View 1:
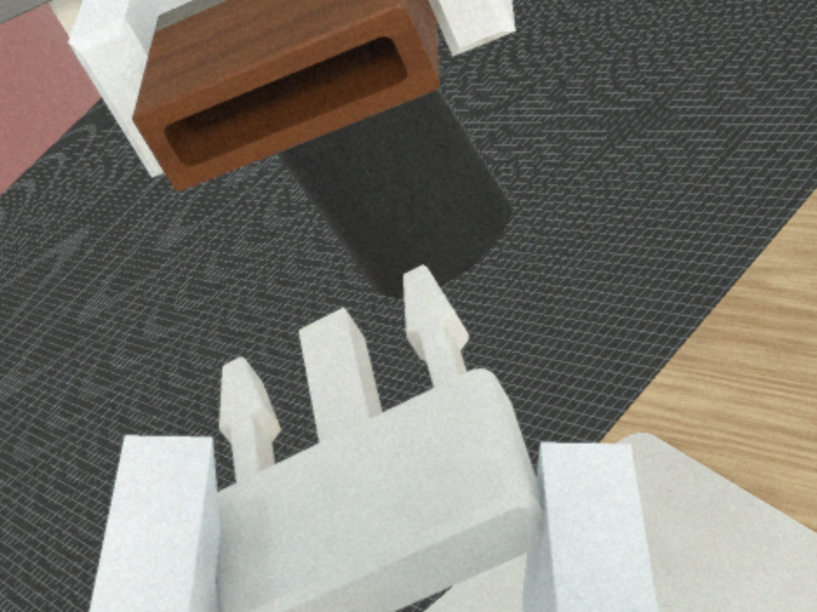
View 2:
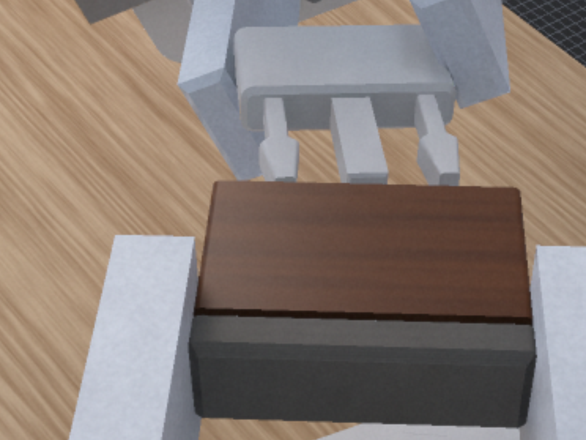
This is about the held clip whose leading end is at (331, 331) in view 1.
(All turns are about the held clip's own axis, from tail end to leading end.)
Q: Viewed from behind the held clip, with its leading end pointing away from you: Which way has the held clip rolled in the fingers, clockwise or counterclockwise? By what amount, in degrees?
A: counterclockwise, 27°
